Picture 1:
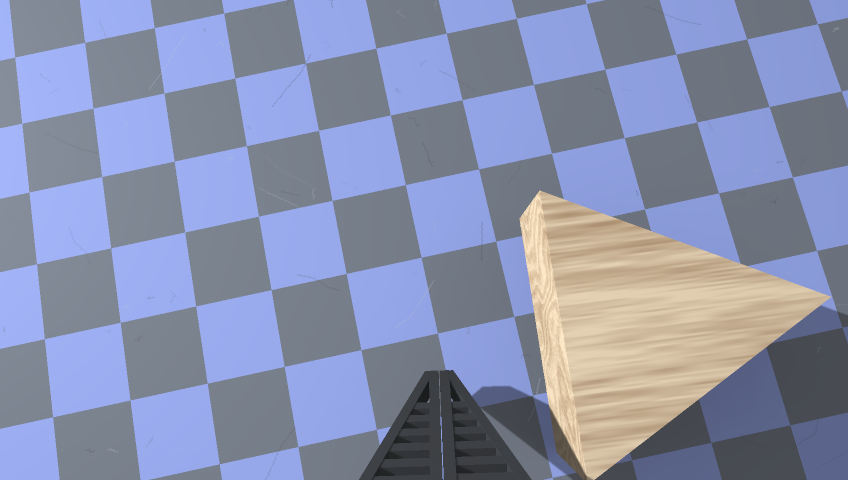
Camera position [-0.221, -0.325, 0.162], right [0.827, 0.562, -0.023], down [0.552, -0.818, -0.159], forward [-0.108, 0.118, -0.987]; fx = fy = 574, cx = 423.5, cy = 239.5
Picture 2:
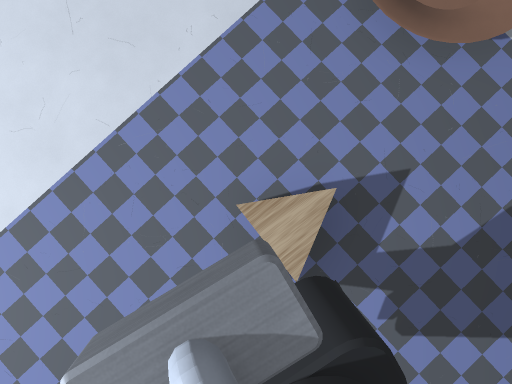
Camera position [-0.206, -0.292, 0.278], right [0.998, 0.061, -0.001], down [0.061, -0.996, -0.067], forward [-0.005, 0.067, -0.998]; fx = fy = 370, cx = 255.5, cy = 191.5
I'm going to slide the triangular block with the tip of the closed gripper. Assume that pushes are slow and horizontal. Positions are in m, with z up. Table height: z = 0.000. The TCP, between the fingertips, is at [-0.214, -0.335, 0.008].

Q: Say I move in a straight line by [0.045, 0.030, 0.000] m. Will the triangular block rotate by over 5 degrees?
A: Yes.
